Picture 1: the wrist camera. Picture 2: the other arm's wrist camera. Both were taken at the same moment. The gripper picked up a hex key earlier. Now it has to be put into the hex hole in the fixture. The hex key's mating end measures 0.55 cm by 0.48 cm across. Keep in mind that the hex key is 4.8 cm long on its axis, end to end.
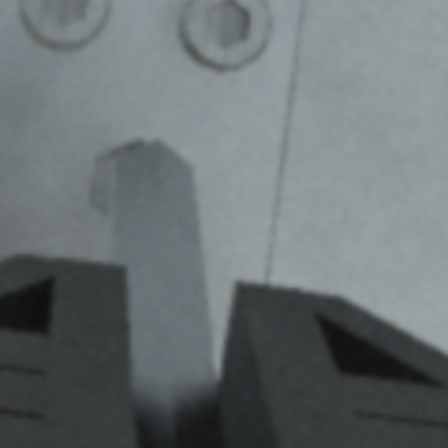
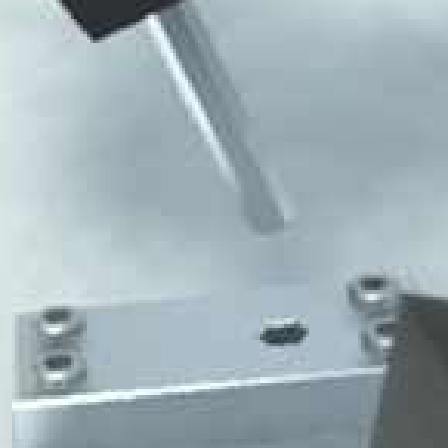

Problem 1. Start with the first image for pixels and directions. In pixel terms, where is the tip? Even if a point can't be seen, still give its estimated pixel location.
[150, 179]

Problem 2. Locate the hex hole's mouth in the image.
[132, 185]

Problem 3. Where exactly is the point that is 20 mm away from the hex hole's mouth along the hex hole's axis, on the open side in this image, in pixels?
[159, 178]

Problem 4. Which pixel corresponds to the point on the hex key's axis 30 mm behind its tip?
[159, 389]

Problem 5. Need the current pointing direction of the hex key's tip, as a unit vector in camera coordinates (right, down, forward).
[0.03, -0.36, 0.93]

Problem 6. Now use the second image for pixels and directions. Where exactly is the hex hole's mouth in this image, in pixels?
[282, 333]

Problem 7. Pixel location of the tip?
[275, 223]

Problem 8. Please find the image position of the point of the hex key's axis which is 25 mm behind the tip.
[183, 38]

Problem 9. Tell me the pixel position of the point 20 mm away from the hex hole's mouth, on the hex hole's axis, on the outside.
[271, 179]

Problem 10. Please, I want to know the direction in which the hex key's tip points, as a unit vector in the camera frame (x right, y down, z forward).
[0.45, 0.81, 0.37]

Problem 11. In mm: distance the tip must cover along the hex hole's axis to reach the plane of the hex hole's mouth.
14.4 mm

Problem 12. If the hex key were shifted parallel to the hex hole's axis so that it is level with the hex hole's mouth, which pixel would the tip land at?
[282, 333]

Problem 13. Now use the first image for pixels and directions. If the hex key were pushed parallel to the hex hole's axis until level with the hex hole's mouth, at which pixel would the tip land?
[132, 184]

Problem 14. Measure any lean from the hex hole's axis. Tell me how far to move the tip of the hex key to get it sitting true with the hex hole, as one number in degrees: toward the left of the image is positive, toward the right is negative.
4°

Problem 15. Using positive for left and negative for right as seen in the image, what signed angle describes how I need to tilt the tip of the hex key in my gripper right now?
4°
